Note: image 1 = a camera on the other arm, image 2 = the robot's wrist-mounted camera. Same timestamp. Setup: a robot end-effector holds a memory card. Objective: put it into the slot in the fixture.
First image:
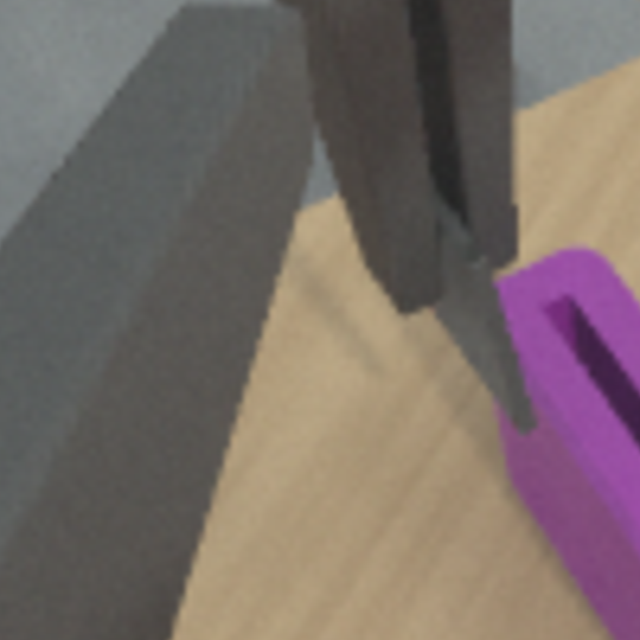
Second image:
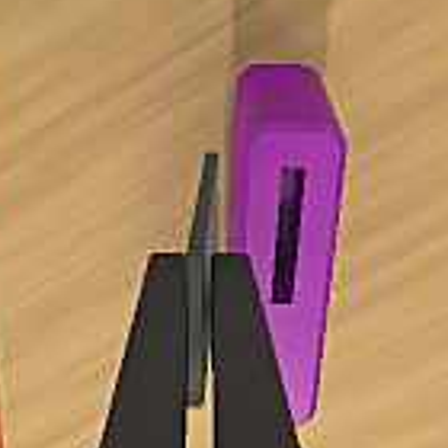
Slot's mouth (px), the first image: (607, 374)
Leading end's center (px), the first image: (476, 359)
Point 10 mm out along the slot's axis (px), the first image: (600, 319)
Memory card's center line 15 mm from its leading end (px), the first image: (452, 282)
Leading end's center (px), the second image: (212, 221)
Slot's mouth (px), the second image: (287, 238)
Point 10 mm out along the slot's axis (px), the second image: (292, 266)
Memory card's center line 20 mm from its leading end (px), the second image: (202, 286)
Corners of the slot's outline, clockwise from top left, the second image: (282, 166), (305, 167), (292, 304), (270, 303)
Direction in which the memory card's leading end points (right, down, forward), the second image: [0.08, -0.49, 0.87]
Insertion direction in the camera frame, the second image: [0.00, -0.46, 0.89]
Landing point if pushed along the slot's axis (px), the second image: (211, 205)
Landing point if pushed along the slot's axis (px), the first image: (483, 391)
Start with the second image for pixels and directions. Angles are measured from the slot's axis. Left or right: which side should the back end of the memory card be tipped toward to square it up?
Right
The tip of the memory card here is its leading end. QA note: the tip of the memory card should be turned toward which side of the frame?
Left
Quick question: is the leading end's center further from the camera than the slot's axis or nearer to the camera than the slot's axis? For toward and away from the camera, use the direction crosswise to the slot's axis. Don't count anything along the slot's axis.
Nearer
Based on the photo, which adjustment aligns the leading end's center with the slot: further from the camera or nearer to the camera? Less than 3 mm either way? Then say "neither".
Further
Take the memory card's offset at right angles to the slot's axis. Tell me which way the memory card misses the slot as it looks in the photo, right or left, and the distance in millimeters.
Left, 11.9 millimeters
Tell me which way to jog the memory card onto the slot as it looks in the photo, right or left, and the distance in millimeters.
Right, 11.9 millimeters
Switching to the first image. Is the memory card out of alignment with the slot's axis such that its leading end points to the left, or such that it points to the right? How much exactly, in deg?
4° right
